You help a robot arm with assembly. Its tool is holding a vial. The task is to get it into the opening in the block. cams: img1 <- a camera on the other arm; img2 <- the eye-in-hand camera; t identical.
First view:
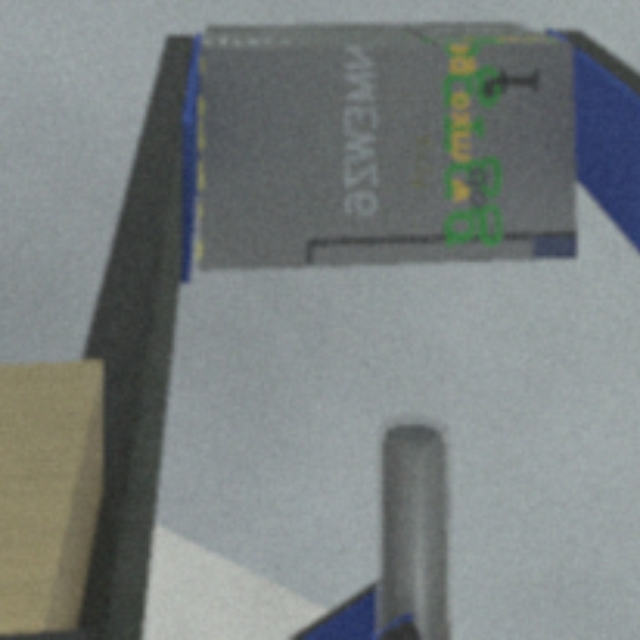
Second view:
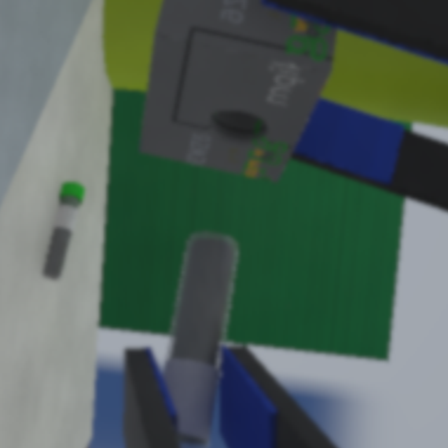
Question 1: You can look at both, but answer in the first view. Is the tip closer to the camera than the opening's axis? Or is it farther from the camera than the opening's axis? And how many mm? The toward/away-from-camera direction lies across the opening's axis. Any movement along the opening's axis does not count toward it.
Farther, 1 mm
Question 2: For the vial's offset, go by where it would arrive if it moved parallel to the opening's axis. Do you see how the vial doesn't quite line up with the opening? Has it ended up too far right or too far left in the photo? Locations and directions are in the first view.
It's ended up too far right.
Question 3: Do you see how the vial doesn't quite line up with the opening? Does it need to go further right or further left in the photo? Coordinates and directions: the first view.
It needs to go further left.
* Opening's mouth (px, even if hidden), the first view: [400, 236]
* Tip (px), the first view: [413, 428]
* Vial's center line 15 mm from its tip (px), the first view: [414, 575]
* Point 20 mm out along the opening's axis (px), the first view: [402, 425]
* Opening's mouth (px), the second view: [238, 128]
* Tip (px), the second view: [213, 241]
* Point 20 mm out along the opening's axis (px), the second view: [217, 236]
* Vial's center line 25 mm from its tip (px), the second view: [187, 397]
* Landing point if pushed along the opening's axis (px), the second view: [234, 131]
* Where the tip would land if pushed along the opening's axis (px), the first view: [411, 235]
